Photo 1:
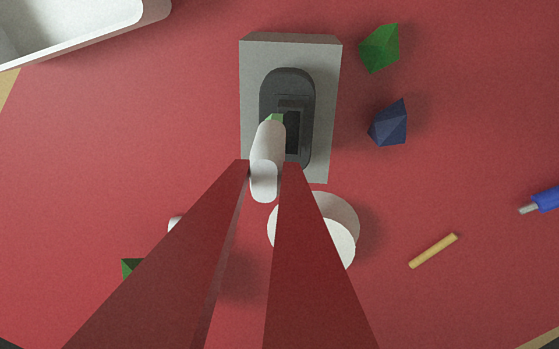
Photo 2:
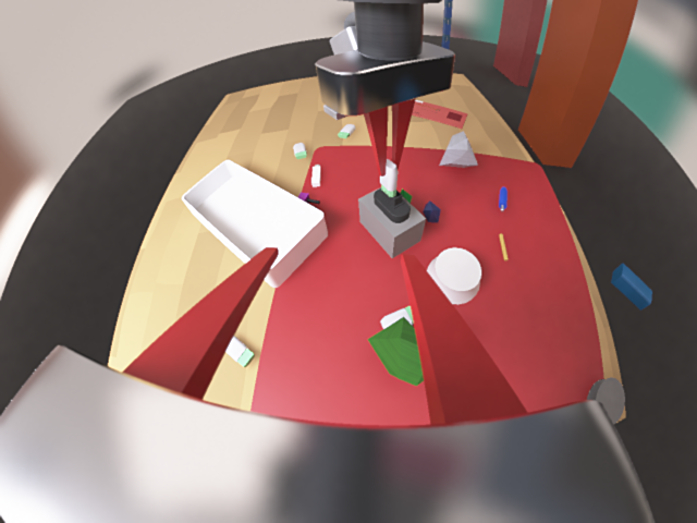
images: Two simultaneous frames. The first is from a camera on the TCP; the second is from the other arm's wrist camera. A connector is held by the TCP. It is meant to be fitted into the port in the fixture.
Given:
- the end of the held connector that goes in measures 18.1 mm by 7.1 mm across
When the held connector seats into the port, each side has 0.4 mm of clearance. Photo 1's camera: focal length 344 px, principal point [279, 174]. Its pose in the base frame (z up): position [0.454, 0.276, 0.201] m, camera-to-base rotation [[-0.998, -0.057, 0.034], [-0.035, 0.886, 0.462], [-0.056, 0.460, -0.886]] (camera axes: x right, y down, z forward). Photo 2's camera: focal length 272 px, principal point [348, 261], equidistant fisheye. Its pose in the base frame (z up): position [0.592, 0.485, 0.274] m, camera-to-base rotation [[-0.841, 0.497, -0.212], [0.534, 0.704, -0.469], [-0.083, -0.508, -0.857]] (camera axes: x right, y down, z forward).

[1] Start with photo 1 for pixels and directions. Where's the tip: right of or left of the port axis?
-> Left
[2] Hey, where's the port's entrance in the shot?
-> [289, 133]
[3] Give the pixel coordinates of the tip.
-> [273, 134]
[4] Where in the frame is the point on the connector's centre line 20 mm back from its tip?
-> [269, 155]
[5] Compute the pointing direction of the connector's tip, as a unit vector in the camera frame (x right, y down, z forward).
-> [0.06, -0.48, 0.88]
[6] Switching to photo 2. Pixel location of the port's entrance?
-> [392, 191]
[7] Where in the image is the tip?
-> [387, 191]
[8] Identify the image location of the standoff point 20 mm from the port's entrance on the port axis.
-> [393, 177]
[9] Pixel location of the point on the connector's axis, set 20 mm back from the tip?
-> [388, 178]
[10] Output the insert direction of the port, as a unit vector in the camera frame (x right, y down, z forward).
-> [0.08, 0.51, 0.86]
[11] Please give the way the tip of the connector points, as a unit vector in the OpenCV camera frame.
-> [0.08, 0.49, 0.87]
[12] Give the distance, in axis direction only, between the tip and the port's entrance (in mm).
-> 3
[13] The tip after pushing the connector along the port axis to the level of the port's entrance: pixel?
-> [387, 193]
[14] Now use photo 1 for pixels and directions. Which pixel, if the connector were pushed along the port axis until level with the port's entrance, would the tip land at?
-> [274, 132]
